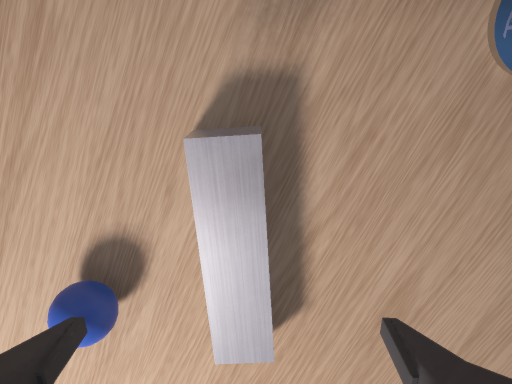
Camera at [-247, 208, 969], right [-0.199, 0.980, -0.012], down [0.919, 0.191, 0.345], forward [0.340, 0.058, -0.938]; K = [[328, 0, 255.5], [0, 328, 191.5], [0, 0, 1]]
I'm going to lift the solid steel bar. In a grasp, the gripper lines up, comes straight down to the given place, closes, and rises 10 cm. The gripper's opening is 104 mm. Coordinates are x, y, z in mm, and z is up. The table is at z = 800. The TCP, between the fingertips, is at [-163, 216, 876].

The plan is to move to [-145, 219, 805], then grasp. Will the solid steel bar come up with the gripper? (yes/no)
yes

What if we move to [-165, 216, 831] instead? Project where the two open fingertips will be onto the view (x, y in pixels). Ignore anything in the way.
[132, 254] and [349, 254]

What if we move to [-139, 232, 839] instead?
[157, 312] and [370, 312]

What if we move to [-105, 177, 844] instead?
[37, 354] and [244, 355]

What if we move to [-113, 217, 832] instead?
[127, 338] and [323, 338]

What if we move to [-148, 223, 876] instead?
[106, 359] and [386, 360]

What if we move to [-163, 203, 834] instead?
[103, 255] and [323, 255]
